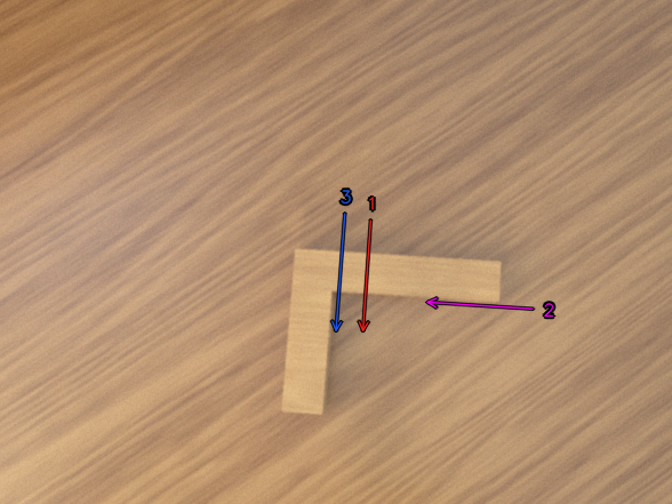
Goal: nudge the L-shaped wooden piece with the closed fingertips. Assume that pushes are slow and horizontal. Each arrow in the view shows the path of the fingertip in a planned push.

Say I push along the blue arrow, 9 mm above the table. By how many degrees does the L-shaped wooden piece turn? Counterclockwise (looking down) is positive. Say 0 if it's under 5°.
32

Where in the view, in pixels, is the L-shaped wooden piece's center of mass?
(364, 302)

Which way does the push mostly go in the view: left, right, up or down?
down
